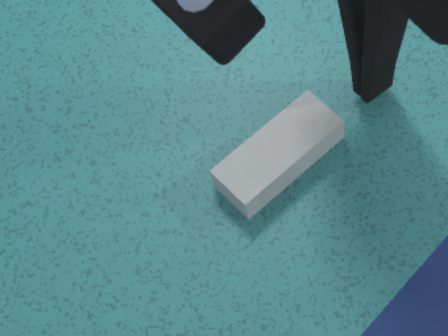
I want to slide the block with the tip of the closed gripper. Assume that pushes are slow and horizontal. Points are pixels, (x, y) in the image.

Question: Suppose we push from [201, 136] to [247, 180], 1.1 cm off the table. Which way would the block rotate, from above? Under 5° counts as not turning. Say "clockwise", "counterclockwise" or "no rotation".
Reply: counterclockwise
